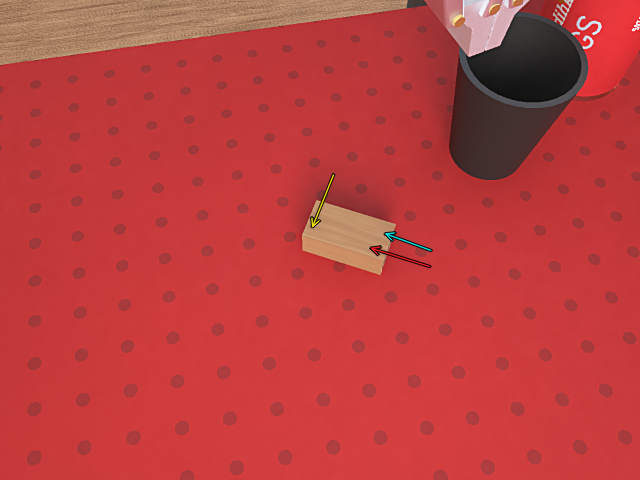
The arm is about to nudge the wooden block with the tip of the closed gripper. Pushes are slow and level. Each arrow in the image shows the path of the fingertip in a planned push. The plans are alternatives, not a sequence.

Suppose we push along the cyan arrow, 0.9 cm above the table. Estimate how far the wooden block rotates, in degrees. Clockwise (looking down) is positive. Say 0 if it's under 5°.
-19

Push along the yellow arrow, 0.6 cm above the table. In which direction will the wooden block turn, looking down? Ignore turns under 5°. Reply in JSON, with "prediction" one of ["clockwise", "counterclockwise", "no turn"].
{"prediction": "counterclockwise"}
